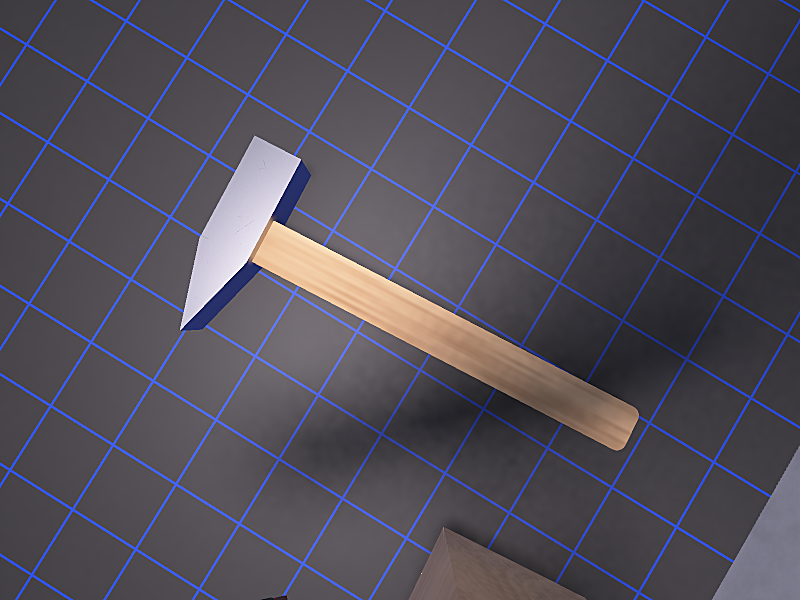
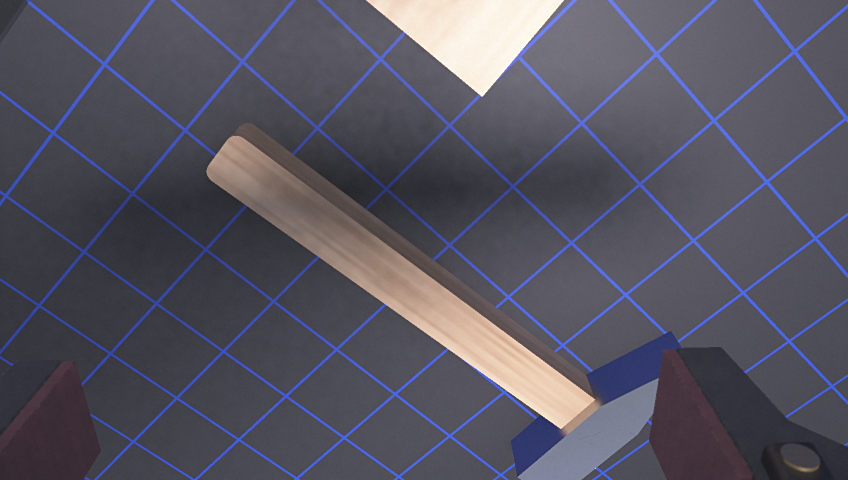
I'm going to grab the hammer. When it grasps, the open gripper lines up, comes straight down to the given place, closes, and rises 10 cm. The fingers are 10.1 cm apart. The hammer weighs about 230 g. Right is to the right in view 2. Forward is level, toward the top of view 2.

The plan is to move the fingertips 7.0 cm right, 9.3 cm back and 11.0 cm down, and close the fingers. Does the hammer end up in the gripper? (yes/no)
yes

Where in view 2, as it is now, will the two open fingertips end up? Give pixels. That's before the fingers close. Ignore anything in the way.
(448, 413) and (706, 408)

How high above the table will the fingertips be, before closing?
1.0 cm
